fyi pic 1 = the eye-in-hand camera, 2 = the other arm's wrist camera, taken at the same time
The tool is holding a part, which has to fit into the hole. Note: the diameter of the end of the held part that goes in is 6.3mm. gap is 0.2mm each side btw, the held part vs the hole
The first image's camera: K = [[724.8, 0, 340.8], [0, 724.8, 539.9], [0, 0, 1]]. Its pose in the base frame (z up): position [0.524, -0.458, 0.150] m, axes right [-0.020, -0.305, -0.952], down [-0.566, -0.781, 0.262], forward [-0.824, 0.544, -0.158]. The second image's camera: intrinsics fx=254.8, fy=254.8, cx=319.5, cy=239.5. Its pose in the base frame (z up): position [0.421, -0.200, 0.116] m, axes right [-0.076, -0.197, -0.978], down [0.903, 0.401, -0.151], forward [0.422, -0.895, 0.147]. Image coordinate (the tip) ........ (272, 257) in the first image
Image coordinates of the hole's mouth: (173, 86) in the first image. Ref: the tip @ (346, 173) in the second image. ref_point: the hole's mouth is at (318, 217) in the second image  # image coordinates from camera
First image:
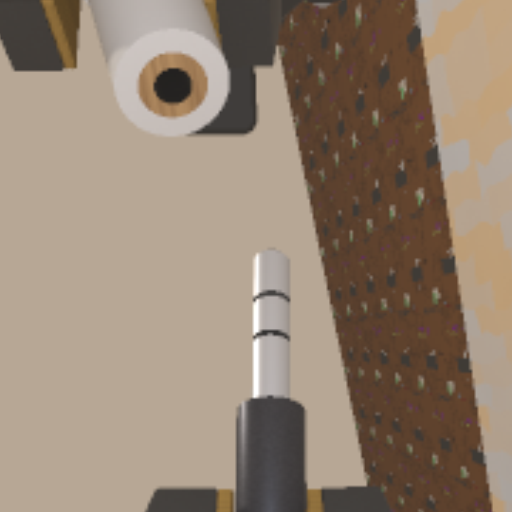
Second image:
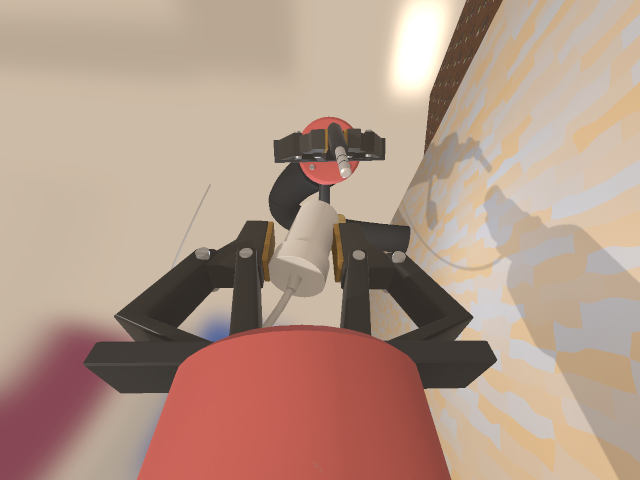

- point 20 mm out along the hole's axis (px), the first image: (201, 173)
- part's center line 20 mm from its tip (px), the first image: (271, 358)
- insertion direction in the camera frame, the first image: [-0.30, -0.91, 0.29]
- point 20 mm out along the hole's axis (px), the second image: (326, 197)
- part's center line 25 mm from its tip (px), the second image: (340, 153)
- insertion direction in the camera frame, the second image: [-0.21, 0.64, -0.74]
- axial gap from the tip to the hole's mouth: 31.8 mm
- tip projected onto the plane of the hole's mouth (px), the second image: (336, 203)
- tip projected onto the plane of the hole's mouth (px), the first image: (226, 124)
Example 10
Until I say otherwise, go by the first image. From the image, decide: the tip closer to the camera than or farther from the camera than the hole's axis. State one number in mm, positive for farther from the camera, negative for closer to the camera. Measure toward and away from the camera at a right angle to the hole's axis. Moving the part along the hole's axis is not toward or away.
10.8
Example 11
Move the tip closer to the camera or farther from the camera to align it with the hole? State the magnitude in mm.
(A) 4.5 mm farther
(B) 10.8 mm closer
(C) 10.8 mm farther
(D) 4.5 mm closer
B
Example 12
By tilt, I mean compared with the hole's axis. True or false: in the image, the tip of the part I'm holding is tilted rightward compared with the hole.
True
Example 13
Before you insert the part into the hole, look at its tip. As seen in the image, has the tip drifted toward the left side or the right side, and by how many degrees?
The right side, 16 degrees
